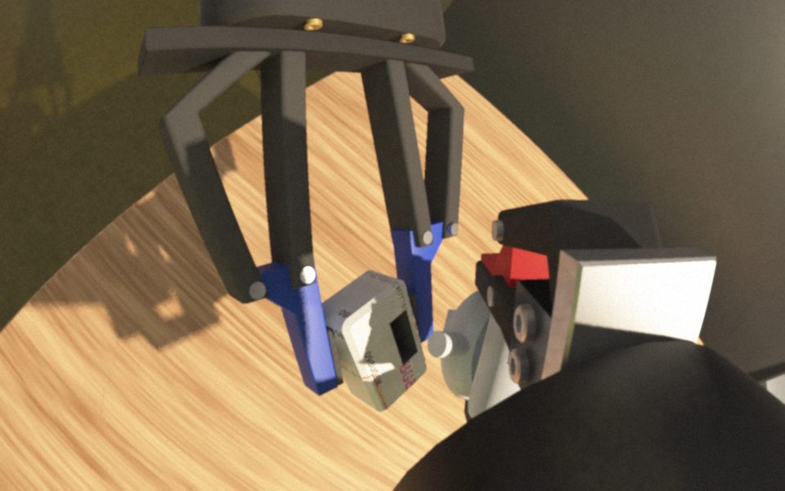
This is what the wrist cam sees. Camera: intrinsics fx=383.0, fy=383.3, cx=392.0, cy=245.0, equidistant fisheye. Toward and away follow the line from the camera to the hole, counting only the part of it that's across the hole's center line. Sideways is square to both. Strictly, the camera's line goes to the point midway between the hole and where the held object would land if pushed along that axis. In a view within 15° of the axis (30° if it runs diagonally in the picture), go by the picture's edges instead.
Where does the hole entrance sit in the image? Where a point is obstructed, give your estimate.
(404, 338)
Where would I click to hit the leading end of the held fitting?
(447, 332)
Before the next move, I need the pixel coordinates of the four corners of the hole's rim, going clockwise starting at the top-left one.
(389, 323), (406, 309), (418, 351), (402, 365)
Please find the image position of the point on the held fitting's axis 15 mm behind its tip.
(480, 344)
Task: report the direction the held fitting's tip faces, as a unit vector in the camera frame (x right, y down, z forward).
[-0.60, -0.09, 0.80]
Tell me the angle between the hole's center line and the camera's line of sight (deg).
52
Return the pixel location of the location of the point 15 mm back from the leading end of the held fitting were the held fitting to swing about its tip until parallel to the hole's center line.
(483, 346)
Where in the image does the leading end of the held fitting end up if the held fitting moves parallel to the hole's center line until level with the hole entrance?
(431, 326)
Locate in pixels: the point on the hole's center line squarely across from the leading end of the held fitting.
(420, 345)
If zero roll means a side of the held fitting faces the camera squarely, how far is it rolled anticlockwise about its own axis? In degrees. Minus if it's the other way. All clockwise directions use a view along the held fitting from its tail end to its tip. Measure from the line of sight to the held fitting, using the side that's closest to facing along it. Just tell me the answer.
10
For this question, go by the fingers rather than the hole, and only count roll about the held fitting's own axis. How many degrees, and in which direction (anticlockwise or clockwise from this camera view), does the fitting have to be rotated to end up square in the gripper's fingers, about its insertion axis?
22°, anticlockwise
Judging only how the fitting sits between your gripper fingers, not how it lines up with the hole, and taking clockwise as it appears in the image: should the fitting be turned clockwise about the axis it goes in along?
No
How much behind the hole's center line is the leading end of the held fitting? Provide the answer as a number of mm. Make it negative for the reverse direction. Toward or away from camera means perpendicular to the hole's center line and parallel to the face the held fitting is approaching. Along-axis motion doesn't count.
11.7
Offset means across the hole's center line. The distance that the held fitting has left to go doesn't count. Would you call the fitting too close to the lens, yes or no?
No
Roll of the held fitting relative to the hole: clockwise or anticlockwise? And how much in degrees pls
40 degrees clockwise
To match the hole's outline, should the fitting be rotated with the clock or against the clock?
against
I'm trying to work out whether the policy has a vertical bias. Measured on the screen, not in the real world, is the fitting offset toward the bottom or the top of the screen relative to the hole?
Top
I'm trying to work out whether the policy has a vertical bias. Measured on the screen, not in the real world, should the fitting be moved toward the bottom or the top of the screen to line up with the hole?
Bottom
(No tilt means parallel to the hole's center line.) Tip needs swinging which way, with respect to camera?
Toward the camera.
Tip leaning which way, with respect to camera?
Away from the camera.
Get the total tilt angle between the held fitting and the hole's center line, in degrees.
9
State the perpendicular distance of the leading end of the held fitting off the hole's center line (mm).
13.9
